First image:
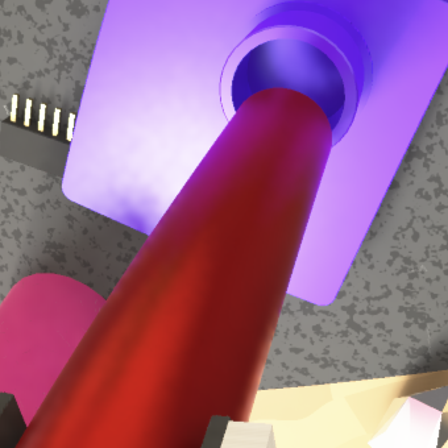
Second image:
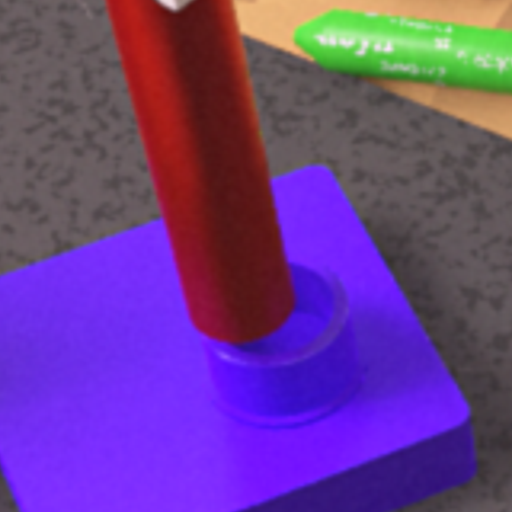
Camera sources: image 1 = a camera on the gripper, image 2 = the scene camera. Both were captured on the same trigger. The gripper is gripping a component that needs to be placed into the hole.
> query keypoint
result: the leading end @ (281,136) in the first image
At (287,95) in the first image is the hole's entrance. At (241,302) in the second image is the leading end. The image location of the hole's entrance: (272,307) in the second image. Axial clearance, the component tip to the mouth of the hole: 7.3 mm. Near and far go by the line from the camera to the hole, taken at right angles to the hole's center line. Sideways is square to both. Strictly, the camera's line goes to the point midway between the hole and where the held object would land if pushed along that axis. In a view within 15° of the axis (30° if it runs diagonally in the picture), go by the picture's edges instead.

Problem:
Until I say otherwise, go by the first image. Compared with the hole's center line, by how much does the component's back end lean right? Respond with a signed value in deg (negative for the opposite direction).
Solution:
0

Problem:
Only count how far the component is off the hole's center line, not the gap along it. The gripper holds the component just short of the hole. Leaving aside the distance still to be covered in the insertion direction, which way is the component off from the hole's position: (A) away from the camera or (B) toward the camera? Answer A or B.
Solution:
A

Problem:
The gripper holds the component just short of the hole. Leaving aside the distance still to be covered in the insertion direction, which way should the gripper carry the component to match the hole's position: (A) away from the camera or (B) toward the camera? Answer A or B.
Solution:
B

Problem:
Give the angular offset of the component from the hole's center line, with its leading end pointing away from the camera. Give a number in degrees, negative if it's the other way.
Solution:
0
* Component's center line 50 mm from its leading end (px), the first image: (222,255)
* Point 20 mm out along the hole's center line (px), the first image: (269,126)
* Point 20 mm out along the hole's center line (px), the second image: (257,240)
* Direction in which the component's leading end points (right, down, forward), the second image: [0.02, 0.57, 0.82]
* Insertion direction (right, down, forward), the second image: [0.02, 0.57, 0.82]
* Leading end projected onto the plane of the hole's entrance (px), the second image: (247,326)
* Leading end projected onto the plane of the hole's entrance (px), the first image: (287,125)
